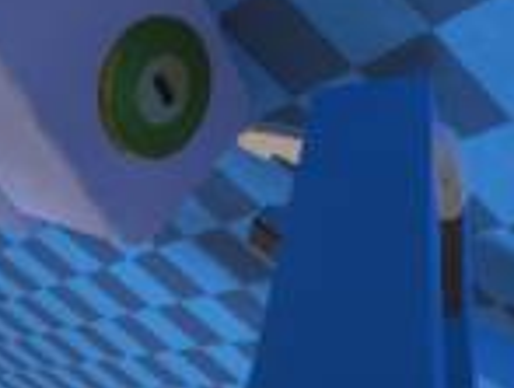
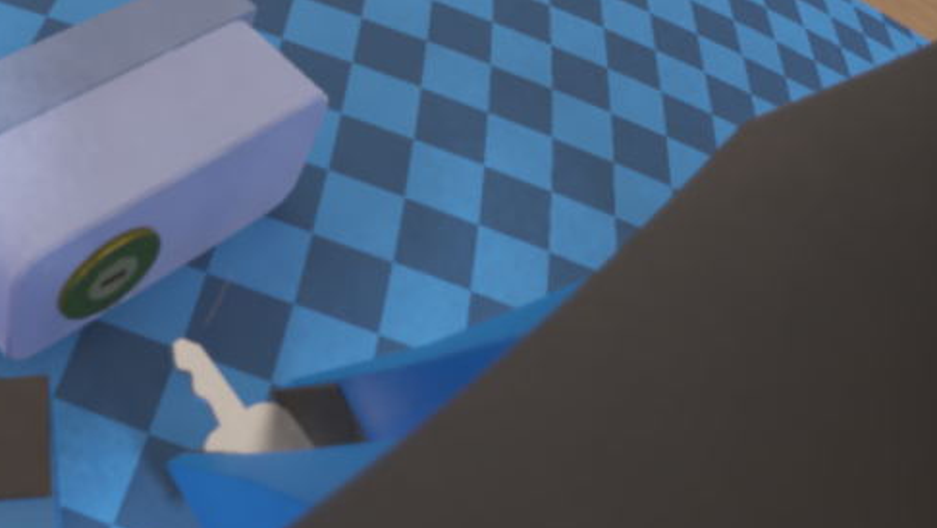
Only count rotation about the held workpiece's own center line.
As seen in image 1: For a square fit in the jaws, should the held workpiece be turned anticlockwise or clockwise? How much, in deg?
4.9° anticlockwise

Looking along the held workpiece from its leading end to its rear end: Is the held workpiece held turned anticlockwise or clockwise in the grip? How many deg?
4.9° anticlockwise
